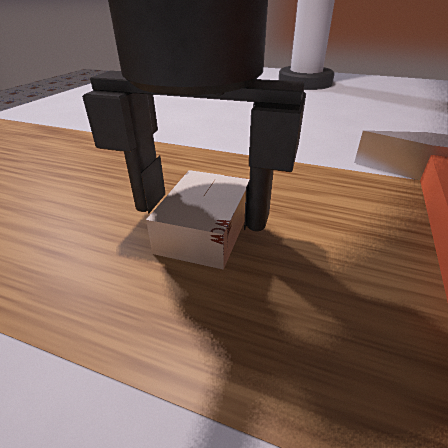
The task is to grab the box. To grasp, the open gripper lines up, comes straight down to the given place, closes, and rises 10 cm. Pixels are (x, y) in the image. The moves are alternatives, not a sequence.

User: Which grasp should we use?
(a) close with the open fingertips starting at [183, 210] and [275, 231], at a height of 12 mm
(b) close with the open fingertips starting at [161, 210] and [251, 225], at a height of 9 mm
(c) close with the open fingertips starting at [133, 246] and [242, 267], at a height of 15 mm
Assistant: (b)
